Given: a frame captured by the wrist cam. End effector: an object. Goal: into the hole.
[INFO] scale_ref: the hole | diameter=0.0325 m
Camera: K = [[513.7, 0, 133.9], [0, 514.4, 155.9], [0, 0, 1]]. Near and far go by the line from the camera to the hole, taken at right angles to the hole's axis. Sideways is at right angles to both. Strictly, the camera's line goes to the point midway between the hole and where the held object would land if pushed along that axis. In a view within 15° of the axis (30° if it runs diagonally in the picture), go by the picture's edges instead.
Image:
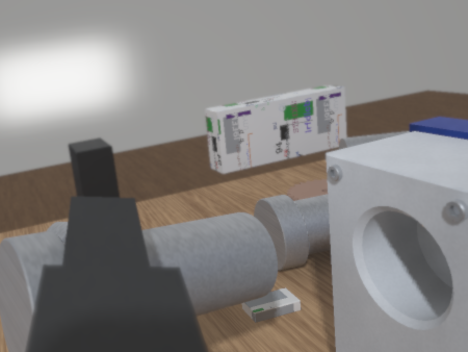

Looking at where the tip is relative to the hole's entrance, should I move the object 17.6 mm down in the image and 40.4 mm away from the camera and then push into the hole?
No. That move goes the wrong way. Swing the object's back end 12 deg away from the camera, pivoting on its tip. Move the object 17.6 mm down in the image and 40.4 mm towards the camera. Then slide it straight in.
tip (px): [246, 254]
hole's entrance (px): [397, 266]
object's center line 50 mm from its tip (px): [123, 283]
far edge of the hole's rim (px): [363, 274]
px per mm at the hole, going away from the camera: 2.4
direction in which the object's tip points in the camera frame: [0.88, -0.09, 0.47]
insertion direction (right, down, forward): [0.94, -0.20, 0.29]
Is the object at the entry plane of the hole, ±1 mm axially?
no
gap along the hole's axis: 24.7 mm
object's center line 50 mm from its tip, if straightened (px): [115, 293]
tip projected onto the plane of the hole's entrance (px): [304, 237]
